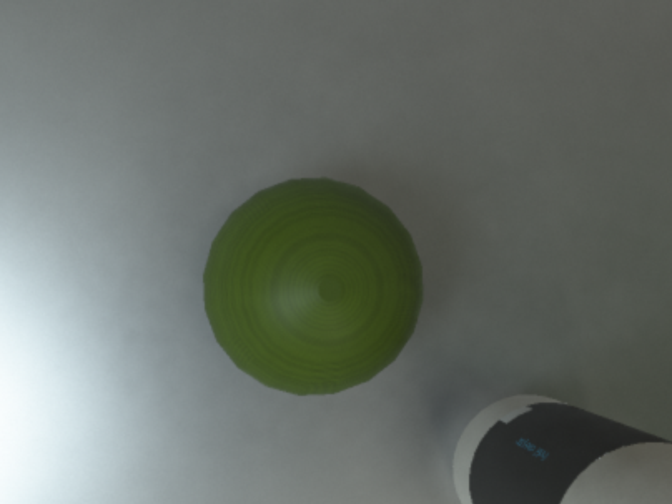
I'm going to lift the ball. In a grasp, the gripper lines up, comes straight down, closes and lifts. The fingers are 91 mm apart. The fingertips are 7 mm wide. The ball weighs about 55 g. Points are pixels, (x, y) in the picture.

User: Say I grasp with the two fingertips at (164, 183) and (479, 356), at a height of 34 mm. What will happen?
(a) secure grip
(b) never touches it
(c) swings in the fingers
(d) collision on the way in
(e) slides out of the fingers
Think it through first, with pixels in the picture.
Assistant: Way in: clear.
The fingers overlap it by 22 mm from their tips.
Width at the pads: 53 mm
Once gripped, the pads press on it about 10° from head-on.
Weight: about 55 g
Center of mass: (311, 287), 5 mm horizontally from the middle of where it's gripped
The pads can hold that.
Answer: a
